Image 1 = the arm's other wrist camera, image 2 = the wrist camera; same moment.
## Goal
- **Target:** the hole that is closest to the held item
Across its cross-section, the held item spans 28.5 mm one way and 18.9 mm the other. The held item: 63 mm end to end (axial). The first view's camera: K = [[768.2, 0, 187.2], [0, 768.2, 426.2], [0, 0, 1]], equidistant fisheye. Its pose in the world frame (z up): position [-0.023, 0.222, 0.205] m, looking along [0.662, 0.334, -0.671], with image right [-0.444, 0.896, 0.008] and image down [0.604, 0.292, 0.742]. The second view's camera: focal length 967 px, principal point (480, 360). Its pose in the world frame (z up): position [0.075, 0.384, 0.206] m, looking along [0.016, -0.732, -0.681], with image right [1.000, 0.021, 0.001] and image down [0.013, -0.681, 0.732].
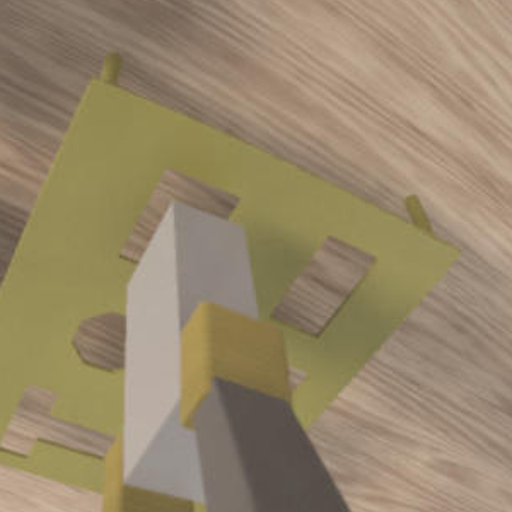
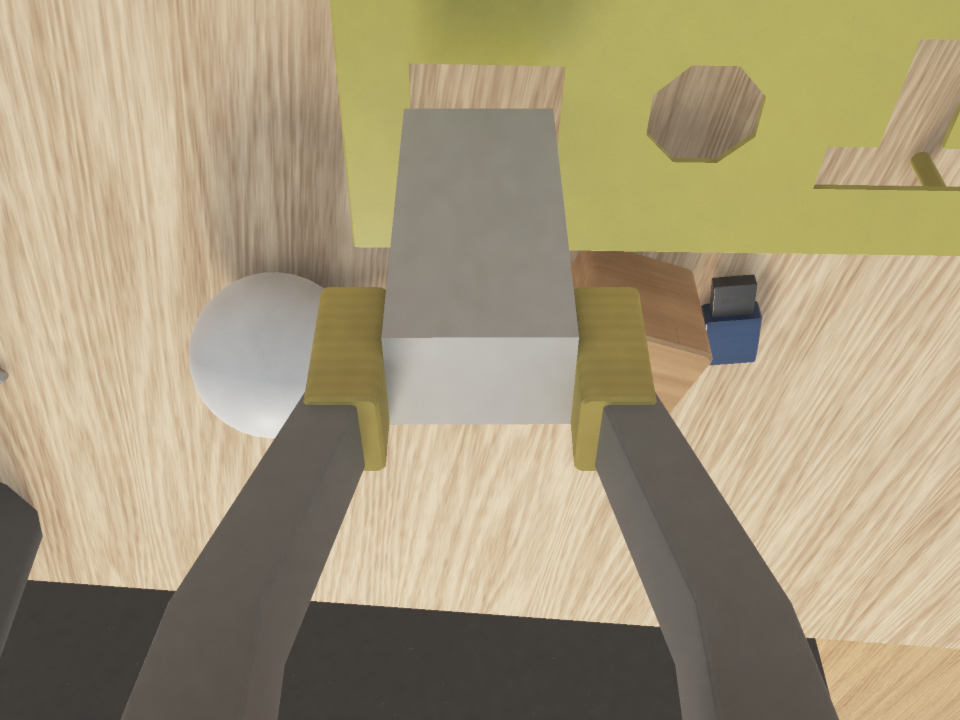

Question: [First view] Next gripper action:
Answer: Move the held item 1.2 mm to the left and 1.1 mm away from the viewer. Then guide it straight in.
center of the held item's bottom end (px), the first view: (183, 256)
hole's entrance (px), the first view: (178, 228)
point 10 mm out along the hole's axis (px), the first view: (178, 249)
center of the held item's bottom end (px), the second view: (478, 151)
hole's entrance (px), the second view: (485, 112)
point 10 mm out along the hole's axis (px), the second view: (486, 140)
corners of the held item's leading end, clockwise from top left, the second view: (403, 108), (553, 108), (548, 190), (409, 191)
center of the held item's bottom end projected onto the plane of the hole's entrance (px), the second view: (478, 109)
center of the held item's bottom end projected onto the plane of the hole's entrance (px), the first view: (183, 225)
